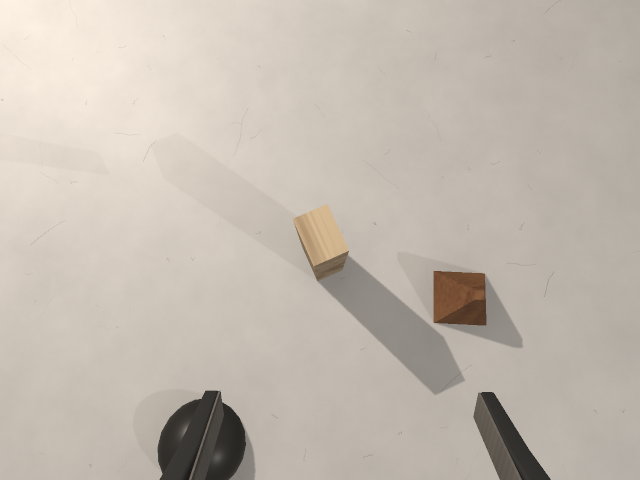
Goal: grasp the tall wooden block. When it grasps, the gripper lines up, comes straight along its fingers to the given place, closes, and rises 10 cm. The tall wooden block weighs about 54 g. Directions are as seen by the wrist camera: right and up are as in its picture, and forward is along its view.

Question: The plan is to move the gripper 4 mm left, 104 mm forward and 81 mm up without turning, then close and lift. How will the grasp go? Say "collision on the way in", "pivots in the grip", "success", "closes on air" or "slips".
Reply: success

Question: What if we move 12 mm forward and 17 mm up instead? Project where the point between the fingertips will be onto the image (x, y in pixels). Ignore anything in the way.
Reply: [346, 350]

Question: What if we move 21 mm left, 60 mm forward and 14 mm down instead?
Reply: [301, 382]

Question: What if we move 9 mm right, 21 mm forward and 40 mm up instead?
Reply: [365, 292]
